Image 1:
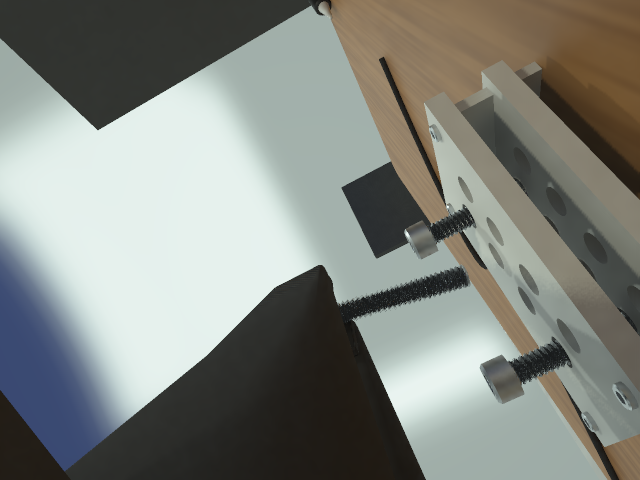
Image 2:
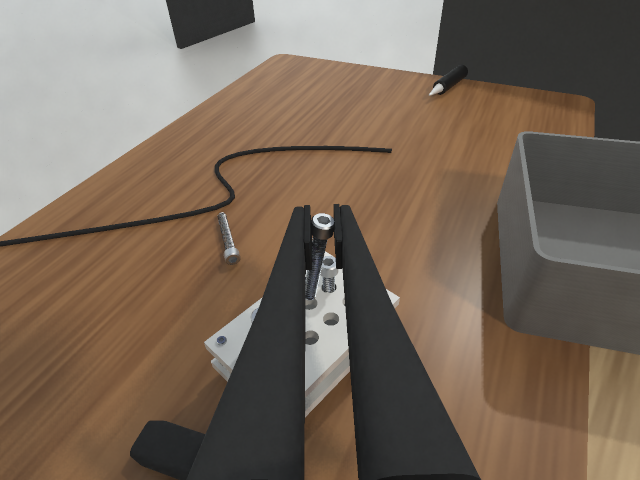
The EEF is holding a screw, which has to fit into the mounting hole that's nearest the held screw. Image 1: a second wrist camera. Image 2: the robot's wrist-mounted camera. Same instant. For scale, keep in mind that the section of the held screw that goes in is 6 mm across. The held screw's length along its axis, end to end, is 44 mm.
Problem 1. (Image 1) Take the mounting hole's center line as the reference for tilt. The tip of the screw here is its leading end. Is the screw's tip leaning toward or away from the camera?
It's leaning away from the camera.

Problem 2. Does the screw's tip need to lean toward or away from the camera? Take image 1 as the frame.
It needs to lean toward the camera.

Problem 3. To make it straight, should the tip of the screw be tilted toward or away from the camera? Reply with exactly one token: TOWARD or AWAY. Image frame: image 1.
TOWARD

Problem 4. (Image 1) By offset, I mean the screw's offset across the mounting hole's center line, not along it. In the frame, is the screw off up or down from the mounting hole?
down

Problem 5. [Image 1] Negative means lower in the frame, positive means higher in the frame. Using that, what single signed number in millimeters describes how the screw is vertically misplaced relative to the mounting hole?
-1.1 mm

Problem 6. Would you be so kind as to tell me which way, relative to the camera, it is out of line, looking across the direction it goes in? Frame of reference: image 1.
Toward the camera

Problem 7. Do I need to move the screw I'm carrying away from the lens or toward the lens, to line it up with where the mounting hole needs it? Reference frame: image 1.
I need to move it away from the lens.

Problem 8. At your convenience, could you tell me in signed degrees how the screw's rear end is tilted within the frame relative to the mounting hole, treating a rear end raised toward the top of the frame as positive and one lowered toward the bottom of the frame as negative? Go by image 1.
+9.0°
